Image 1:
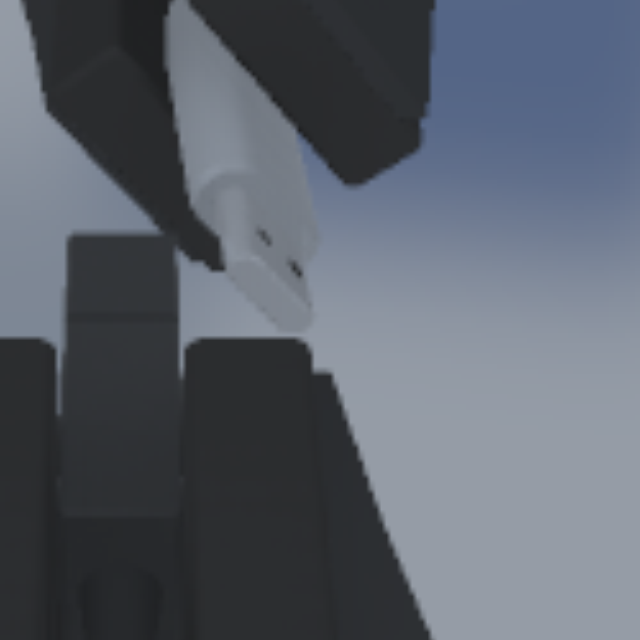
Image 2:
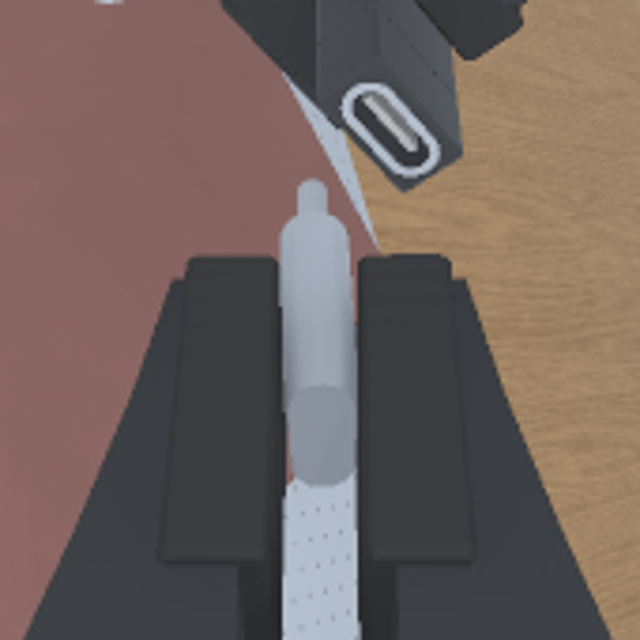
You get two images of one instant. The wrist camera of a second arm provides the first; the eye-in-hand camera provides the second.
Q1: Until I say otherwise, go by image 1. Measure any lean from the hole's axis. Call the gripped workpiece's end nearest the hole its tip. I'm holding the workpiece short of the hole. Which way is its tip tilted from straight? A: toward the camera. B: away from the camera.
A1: B

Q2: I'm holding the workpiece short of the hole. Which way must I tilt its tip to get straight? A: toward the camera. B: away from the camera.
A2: A

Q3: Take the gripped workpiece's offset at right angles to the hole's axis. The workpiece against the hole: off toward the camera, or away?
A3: away

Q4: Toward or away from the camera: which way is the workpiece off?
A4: Away from the camera

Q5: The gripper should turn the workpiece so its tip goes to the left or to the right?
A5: So the tip goes to the left.

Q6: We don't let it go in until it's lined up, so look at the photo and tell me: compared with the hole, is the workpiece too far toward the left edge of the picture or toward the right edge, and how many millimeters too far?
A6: Toward the right edge, 9 mm

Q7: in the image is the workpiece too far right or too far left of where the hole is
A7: too far right

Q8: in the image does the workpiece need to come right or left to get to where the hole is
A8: left
